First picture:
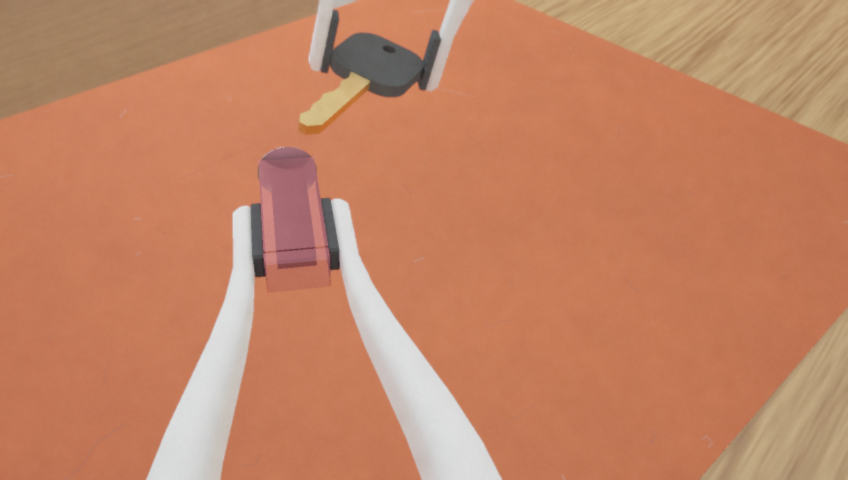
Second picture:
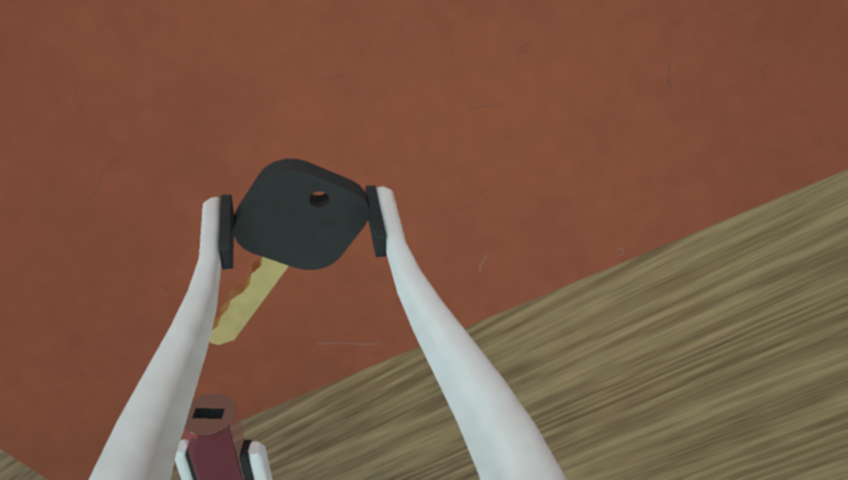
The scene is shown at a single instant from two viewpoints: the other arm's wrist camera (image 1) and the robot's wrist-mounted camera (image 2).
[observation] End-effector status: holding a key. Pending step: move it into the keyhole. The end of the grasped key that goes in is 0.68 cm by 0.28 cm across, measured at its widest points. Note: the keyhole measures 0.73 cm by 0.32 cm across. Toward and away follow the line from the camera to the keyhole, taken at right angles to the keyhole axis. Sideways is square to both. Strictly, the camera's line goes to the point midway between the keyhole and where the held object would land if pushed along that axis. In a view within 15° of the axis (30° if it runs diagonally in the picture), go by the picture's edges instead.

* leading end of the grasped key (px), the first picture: (302,128)
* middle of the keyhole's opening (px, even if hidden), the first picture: (287,172)
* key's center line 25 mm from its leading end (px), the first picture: (350,87)
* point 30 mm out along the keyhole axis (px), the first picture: (280,104)
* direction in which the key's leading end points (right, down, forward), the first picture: [-0.39, 0.55, -0.73]
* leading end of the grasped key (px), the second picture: (214,339)
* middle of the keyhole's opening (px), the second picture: (208,413)
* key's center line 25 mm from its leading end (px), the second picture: (264,269)
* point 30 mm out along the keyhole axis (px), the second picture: (183,323)
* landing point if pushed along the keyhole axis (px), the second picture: (230,405)
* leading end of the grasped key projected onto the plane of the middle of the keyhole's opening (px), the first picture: (310,181)
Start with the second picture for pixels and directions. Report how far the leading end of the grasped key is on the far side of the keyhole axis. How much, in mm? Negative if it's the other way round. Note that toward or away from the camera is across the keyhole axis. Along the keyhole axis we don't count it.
0.4
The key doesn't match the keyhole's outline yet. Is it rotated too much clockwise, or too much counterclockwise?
It's rotated too much counterclockwise.
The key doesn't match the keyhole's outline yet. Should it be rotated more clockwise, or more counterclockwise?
It should be rotated more clockwise.
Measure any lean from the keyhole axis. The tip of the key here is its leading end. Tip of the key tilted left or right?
Left
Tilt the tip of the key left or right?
Right
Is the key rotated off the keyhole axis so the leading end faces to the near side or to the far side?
far side
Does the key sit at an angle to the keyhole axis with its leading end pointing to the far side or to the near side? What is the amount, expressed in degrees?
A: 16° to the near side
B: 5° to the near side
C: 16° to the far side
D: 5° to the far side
C
